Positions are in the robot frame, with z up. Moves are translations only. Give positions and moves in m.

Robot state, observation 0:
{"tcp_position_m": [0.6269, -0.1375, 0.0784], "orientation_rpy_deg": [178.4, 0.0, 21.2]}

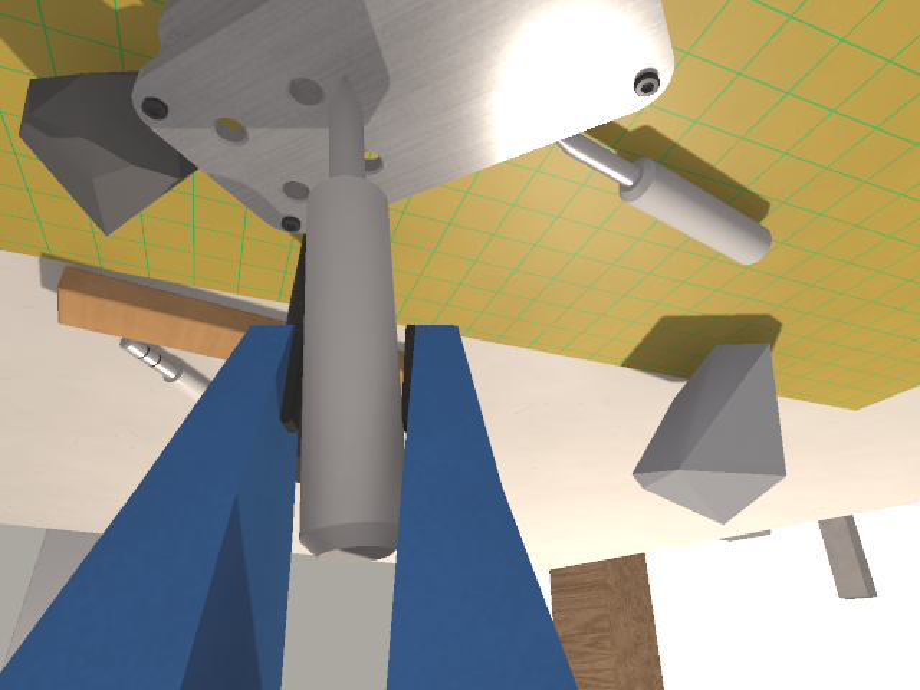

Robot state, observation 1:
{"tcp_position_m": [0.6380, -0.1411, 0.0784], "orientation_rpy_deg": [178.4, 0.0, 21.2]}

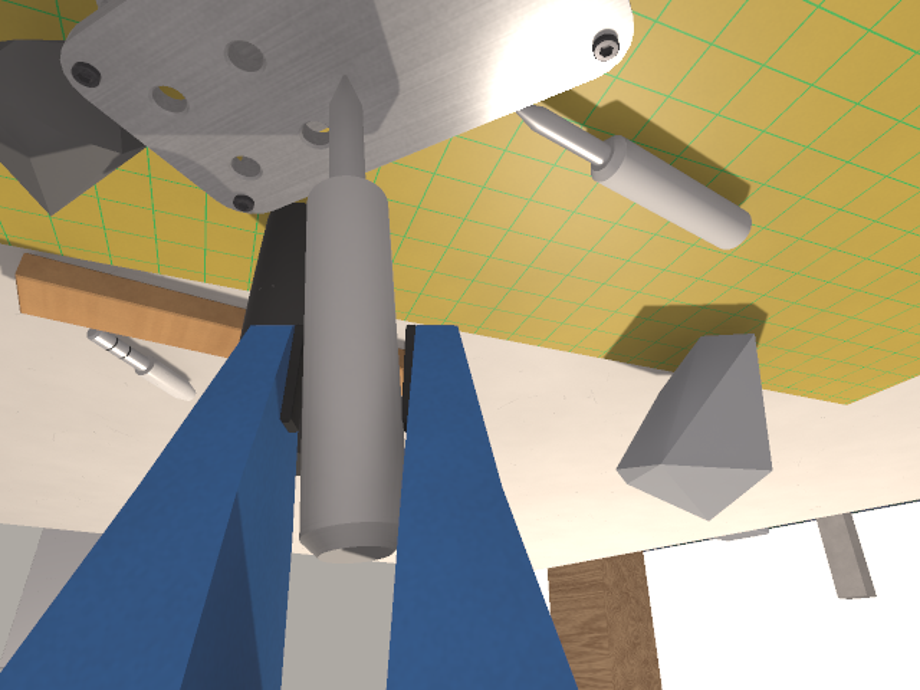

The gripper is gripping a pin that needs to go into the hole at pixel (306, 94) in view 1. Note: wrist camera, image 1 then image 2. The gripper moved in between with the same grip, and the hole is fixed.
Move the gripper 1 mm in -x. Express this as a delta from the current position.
[-0.0010, 0.0000, 0.0000]
